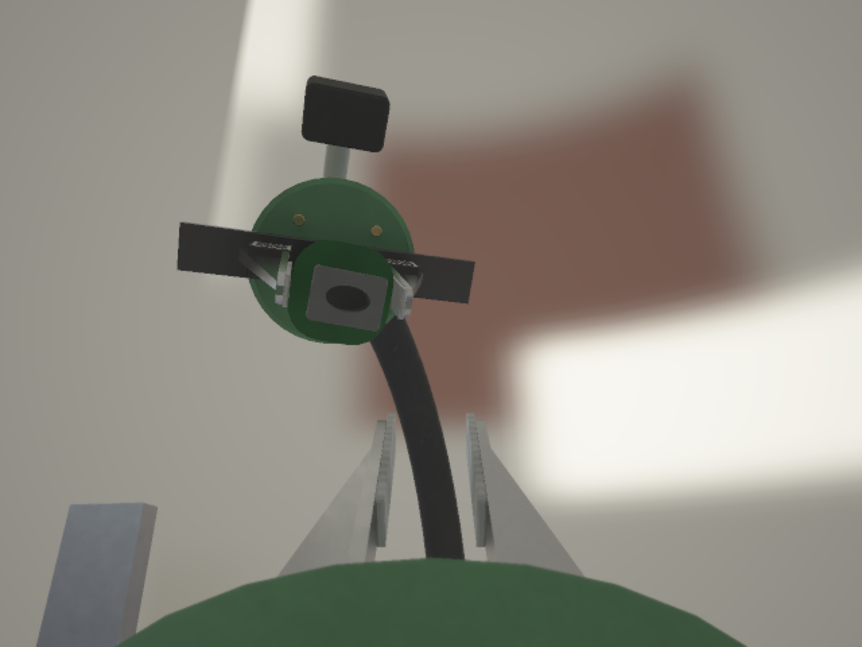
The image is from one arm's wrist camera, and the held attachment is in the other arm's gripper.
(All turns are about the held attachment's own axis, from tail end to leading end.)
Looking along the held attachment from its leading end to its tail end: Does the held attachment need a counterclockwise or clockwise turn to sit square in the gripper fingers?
Counterclockwise
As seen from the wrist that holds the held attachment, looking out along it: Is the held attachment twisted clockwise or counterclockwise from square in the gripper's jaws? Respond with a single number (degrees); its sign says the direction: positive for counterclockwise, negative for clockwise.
4
